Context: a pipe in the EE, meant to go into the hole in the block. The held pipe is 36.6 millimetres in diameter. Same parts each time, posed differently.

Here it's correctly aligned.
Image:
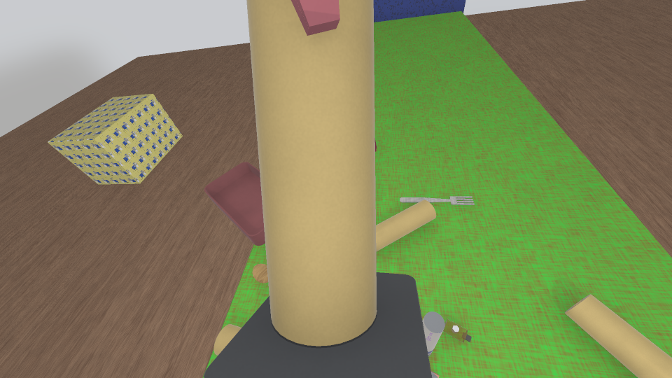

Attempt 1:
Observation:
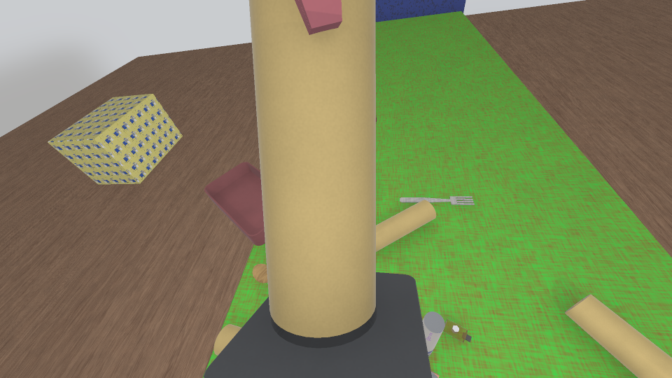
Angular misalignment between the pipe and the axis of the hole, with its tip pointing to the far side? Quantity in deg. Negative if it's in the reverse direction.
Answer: -0.1
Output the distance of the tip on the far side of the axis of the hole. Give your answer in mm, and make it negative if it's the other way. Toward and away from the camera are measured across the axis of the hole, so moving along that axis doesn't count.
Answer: 0
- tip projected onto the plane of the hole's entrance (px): (323, 307)

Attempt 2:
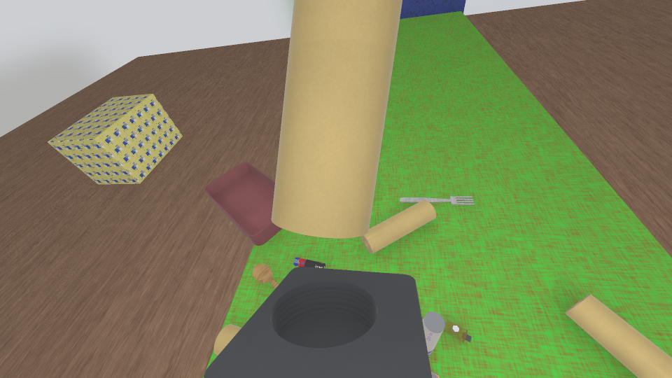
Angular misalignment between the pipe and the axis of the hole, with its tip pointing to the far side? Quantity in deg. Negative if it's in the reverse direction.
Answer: -1.6
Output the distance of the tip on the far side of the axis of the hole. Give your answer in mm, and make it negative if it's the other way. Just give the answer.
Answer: 11
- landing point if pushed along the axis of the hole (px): (323, 290)

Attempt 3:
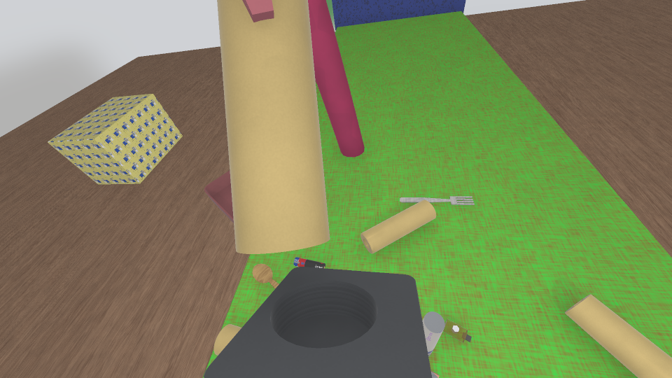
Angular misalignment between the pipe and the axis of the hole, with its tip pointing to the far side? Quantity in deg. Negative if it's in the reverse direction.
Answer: -11.2
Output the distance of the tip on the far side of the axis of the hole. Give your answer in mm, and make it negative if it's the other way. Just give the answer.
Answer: 17
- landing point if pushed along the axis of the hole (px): (287, 286)

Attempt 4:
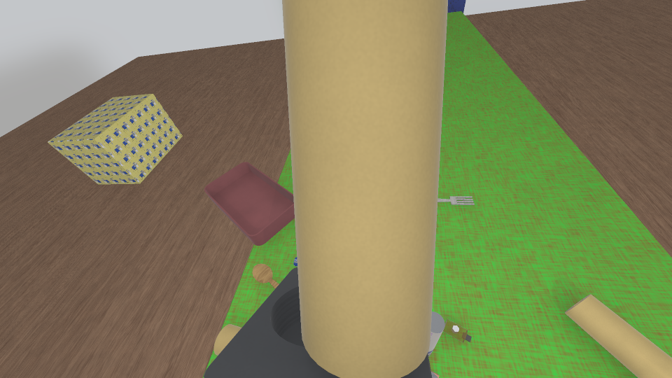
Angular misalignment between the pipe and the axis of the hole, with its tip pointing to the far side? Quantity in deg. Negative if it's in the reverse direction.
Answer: 2.4
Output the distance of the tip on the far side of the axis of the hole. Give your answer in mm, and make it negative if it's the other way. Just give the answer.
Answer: -14
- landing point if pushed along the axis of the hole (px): (364, 335)

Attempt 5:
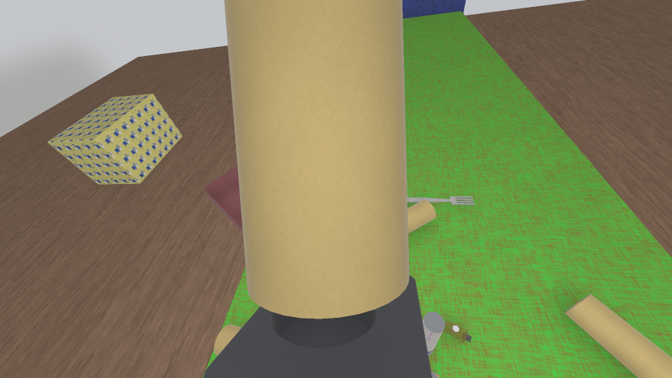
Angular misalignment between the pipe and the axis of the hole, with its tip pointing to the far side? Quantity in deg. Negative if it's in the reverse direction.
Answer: -3.6
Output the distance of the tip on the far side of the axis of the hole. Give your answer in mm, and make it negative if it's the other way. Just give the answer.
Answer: -26
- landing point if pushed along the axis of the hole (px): (332, 368)

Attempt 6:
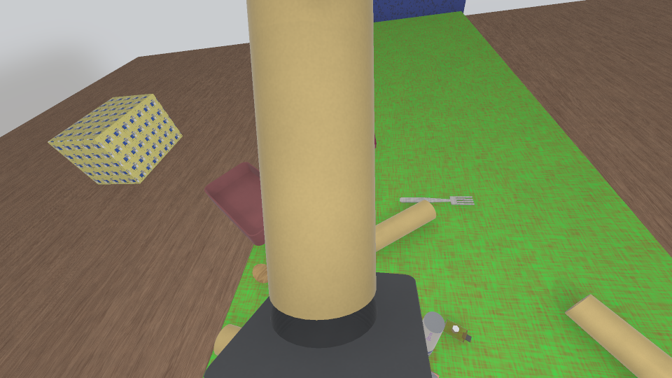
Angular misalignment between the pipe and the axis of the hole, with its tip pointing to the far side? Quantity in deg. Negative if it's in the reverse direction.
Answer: 0.0
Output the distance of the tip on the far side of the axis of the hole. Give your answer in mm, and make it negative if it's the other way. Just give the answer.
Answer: 0
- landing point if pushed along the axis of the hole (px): (324, 307)

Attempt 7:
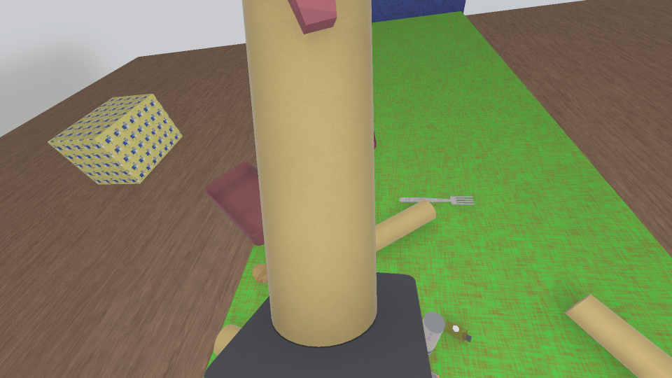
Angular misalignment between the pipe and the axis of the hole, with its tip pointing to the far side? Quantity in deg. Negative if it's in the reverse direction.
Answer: 0.8
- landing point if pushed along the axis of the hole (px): (324, 307)
